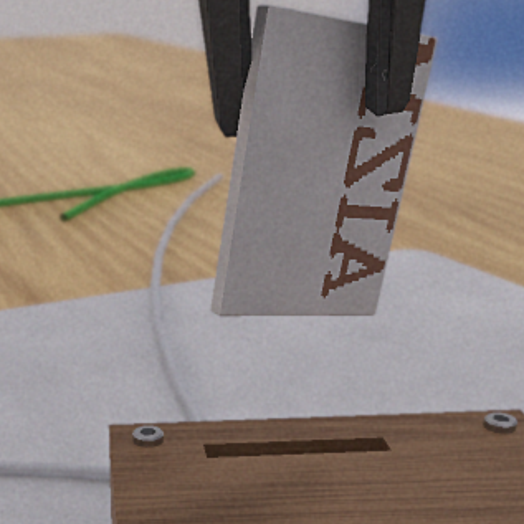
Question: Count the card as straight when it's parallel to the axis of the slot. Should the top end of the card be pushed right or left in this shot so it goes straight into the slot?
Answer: Left.
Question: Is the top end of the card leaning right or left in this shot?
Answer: Right.
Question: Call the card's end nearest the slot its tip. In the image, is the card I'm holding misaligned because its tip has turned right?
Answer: No
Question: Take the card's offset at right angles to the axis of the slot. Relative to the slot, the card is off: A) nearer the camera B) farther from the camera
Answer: A
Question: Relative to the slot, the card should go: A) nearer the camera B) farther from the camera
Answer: B
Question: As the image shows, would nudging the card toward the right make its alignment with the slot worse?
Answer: No
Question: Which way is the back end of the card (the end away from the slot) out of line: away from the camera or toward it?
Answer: Away from the camera
